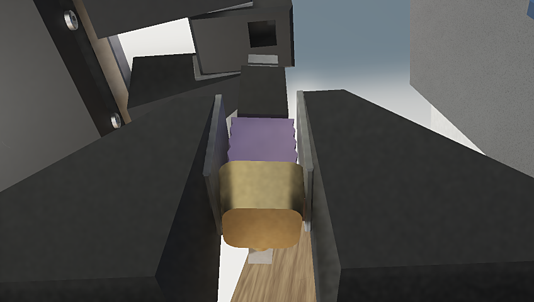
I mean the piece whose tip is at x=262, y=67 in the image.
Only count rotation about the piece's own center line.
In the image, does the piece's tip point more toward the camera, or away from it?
Away
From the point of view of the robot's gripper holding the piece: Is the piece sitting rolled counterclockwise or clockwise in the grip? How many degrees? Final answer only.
Clockwise, 5 deg
